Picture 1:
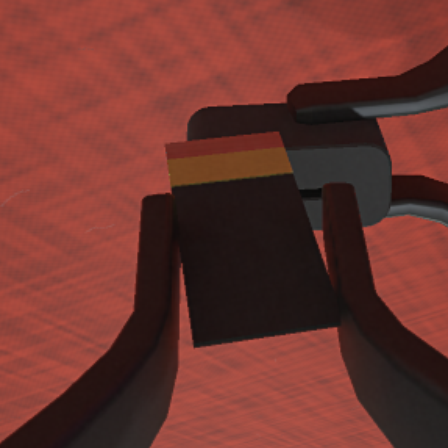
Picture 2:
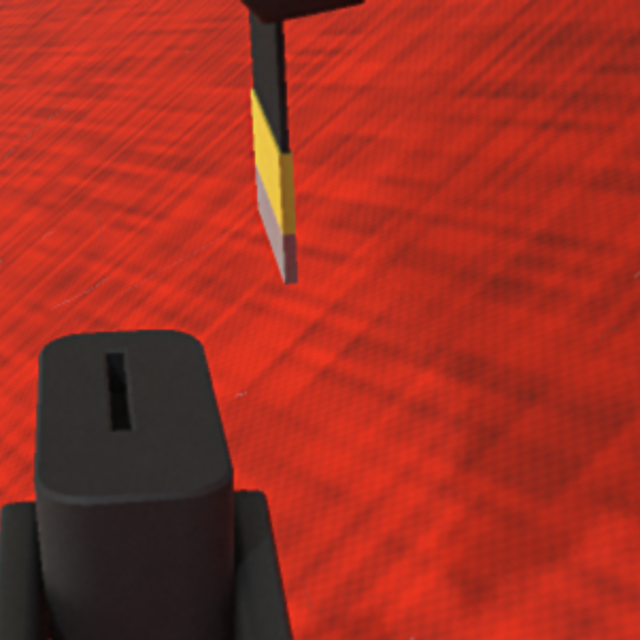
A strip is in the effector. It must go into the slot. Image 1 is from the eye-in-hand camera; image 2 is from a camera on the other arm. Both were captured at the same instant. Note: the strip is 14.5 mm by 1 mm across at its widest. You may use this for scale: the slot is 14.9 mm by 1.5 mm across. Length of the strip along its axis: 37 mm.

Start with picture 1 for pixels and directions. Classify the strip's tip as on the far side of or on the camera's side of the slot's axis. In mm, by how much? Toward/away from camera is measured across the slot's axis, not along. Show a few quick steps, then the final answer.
Picture 1: tip at (222, 140), slot at (270, 196)
Picture 2: tip at (277, 243), slot at (118, 386)
Let g be the gap along the axis, d the offset away from picture 1's camera, and s the offset to the right in picture 1
s ≈ -5.9 mm
In picture 1 it looks -7.6 mm out along the axis: 0.48 g + 0.87 d + 0.04 s = -7.6
In picture 2 it looks 10.7 mm out along the axis: 0.91 g - 0.01 d - 0.41 s = 10.7
Solving: g = 9.0 mm, d = -13.4 mm
Answer: camera's side, 13.4 mm
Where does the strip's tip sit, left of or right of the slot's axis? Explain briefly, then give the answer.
Tip at (222, 140), slot at (270, 196)
Gap along the axis ≈ 9.0 mm
Pushed straight in, it lands at (222, 112)
Its miss has a component of 42.2 px left
Scale that way ≈ 7.2 px/mm
Offset = 42.2 / 7.2 = 5.9 mm
Answer: left
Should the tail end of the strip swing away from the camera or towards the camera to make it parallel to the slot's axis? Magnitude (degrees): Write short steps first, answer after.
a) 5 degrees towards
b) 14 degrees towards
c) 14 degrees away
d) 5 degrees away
If it were straight, the strip would be seen about 25° from end-on
It's seen about 30° from end-on
Its tail end leans 30 - 25 = 5° away from the camera, so its tip points towards the camera
Answer: a
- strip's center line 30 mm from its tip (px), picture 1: (258, 286)
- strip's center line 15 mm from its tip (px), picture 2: (266, 50)
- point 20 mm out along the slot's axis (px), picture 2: (101, 125)
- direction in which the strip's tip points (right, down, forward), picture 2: [0.07, 0.78, 0.62]
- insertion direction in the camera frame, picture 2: [0.01, 0.85, 0.53]
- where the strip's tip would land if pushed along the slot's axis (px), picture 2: (276, 348)
